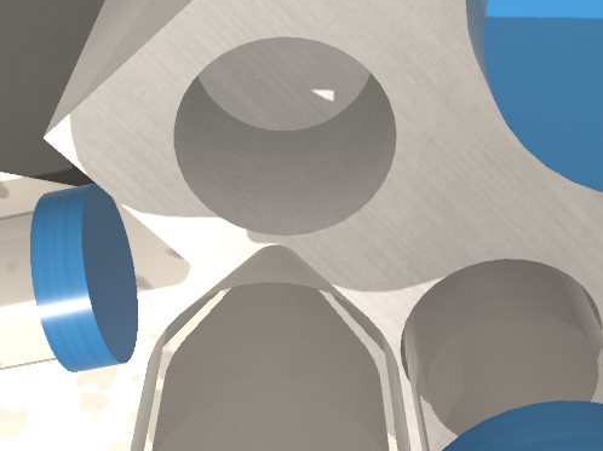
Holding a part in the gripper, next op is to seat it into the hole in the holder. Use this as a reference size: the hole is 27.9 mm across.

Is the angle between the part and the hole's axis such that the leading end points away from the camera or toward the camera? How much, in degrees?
away, 2°

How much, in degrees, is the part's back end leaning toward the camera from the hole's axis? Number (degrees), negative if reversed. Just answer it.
2

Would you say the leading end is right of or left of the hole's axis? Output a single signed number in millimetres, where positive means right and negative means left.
-1.3

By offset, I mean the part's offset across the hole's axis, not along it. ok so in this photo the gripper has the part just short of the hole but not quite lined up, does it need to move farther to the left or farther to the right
farther to the right

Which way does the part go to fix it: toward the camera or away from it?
Toward the camera, 14.2 mm.

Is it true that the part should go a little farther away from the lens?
No

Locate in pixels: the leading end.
(275, 268)

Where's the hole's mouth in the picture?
(285, 140)

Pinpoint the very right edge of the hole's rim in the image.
(396, 139)

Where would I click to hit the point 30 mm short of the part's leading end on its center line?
(271, 432)

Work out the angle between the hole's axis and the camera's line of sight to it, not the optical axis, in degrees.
27°

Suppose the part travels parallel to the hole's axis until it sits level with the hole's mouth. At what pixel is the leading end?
(275, 237)

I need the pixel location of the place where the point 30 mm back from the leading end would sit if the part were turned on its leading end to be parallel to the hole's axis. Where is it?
(275, 439)
